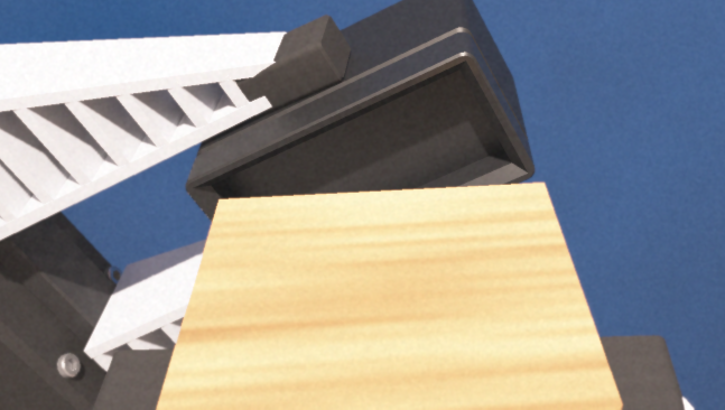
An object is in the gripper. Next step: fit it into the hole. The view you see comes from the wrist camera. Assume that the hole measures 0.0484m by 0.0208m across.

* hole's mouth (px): (361, 180)
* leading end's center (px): (386, 244)
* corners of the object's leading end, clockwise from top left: (219, 198), (543, 181), (538, 286), (235, 304)
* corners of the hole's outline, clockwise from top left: (208, 192), (460, 75), (513, 169), (274, 273)
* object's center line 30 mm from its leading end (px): (391, 389)
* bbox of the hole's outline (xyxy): [208, 75, 513, 273]
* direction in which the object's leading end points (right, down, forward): [-0.09, -0.45, 0.89]
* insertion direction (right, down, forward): [-0.06, -0.52, 0.85]
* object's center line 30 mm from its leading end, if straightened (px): (383, 403)
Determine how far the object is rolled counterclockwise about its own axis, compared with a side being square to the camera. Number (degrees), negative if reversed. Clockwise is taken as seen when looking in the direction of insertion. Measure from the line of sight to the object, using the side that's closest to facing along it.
1.1
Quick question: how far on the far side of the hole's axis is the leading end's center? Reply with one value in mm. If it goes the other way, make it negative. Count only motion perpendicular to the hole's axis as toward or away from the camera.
-4
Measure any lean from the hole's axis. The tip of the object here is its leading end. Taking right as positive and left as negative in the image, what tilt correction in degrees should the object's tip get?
1.6°
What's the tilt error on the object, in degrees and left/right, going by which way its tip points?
1.6° left
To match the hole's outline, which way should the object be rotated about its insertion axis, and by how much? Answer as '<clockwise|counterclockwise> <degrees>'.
counterclockwise 26.2
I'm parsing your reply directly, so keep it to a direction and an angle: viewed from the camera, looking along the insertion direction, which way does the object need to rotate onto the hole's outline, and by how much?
counterclockwise 26.2°
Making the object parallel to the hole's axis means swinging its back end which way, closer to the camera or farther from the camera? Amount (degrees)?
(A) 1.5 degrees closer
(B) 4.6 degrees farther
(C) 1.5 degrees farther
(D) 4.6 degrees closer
B
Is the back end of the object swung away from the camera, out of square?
No
